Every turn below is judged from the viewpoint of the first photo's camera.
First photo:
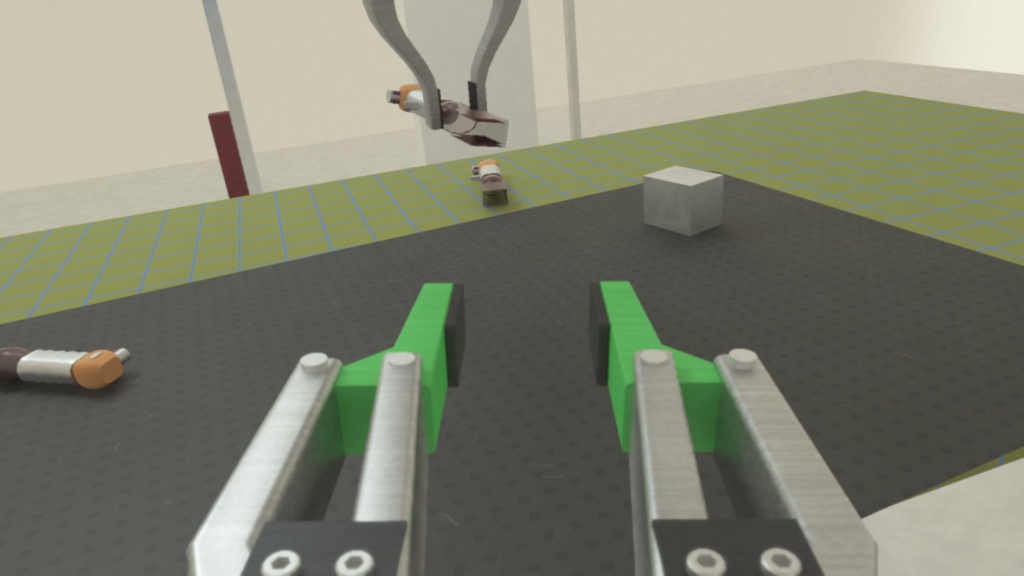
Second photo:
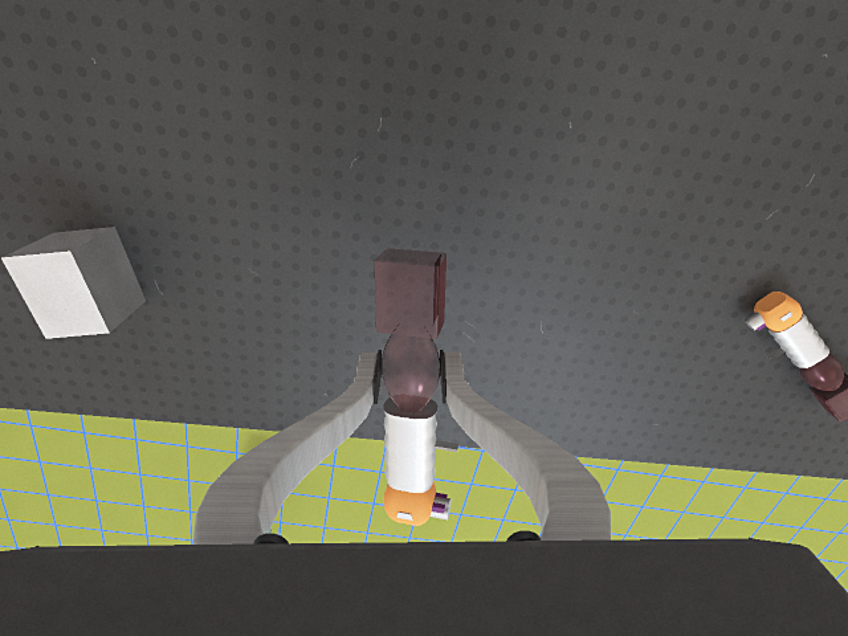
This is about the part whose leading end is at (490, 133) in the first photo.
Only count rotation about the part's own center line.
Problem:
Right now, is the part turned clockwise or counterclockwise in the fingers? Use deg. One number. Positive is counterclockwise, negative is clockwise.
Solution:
-13.0
